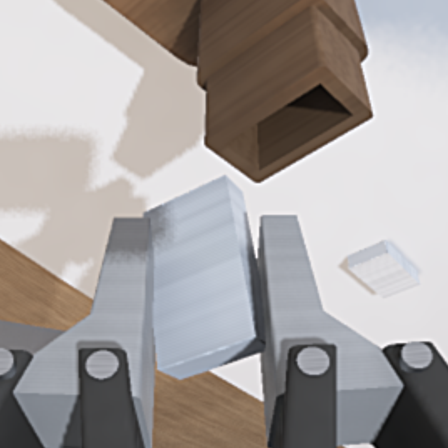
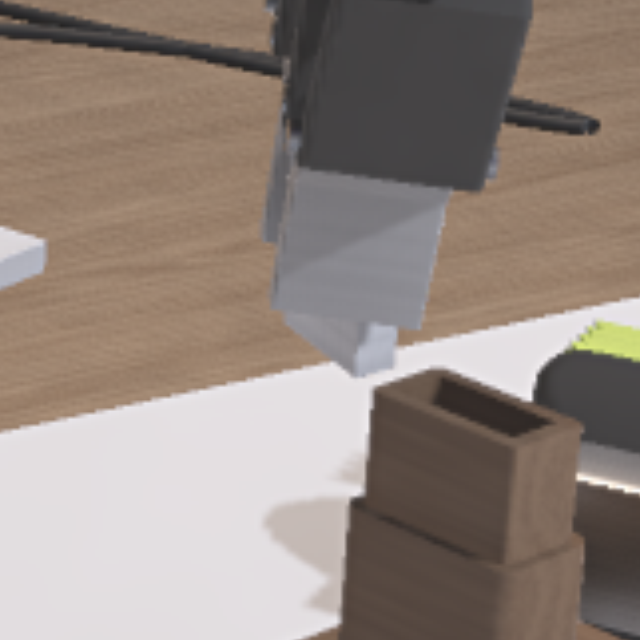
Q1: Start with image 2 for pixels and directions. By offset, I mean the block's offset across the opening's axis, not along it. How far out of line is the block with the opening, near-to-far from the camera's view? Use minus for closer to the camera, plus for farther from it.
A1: +14.7 mm

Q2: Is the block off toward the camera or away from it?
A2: away

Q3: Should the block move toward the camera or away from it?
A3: toward

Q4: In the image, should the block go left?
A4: No

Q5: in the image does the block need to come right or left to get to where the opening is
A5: right

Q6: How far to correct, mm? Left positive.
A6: -20.1 mm

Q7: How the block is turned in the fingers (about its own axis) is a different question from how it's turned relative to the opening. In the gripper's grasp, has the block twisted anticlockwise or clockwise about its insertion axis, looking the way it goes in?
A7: Anticlockwise

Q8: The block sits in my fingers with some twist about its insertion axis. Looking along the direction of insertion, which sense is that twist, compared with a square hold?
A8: Counterclockwise

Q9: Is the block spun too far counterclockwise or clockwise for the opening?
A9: Clockwise

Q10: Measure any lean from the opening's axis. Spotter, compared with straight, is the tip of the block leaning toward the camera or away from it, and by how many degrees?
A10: Away from the camera, 8.8°

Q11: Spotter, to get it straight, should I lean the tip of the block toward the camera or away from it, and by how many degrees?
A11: Toward the camera, 8.8°

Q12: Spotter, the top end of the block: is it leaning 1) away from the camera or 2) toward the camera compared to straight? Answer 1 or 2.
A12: 2
